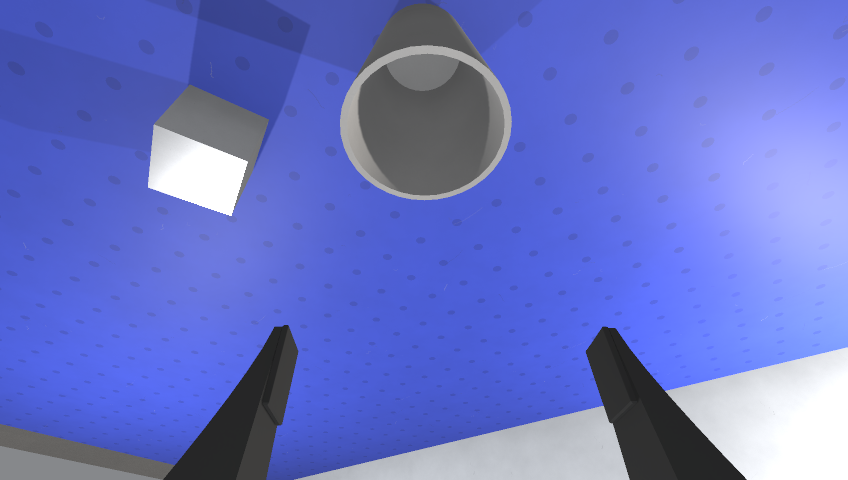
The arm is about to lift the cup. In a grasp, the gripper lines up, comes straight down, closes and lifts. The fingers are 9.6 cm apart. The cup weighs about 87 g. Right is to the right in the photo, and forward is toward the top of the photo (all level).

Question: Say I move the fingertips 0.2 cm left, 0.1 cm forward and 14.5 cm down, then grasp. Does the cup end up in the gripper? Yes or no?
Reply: Yes

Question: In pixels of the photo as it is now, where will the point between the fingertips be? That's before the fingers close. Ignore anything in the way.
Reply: [427, 114]

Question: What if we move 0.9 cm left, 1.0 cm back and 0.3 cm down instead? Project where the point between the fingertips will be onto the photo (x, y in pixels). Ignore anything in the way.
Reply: [418, 345]

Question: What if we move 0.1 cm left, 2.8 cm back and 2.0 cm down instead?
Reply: [437, 330]

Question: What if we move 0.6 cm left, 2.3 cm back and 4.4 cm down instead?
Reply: [423, 276]
